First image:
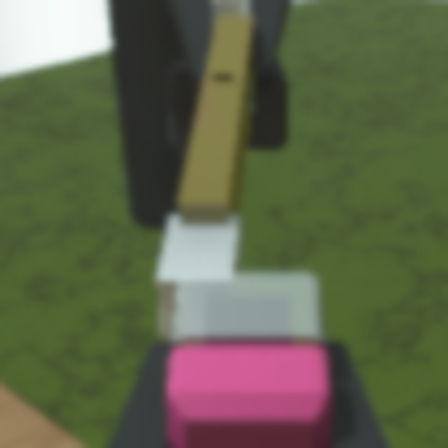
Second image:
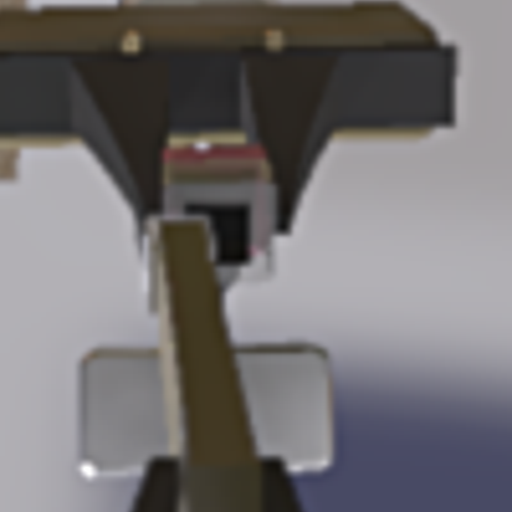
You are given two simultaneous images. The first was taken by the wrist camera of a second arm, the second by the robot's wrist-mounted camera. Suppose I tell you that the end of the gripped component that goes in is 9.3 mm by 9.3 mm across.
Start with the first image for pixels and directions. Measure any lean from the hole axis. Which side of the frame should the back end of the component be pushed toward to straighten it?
Left

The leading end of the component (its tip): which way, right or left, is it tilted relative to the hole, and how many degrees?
Left, 3°

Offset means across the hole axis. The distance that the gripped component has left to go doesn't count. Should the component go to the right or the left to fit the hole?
It should go to the right.
